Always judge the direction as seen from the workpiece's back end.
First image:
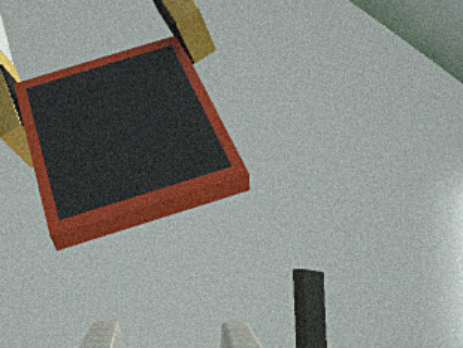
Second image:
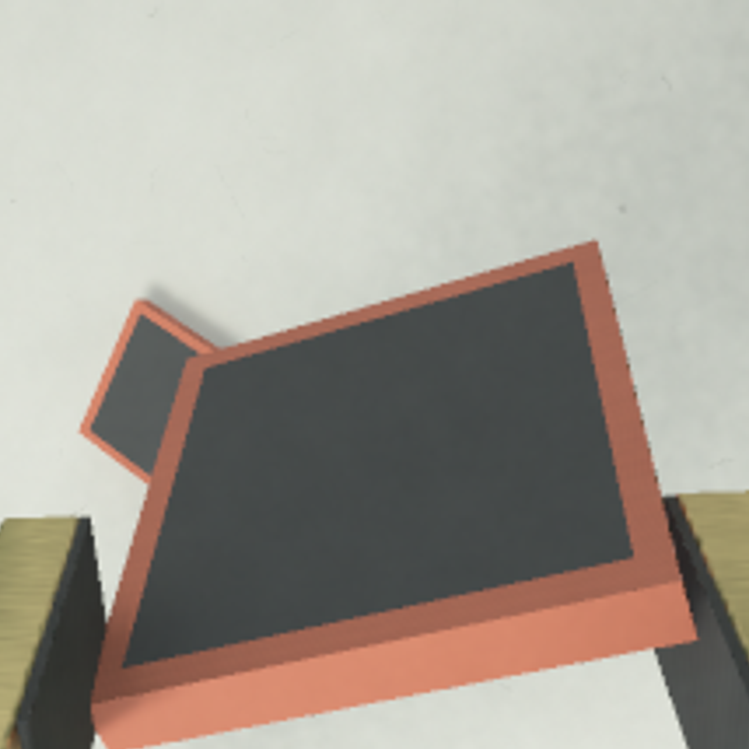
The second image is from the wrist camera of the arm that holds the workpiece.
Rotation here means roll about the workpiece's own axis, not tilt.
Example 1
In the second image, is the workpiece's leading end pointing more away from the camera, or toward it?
Away
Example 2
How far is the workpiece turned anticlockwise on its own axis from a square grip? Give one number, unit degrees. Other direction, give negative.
16
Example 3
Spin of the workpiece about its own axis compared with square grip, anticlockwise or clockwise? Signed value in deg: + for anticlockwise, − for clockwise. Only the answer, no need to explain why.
16
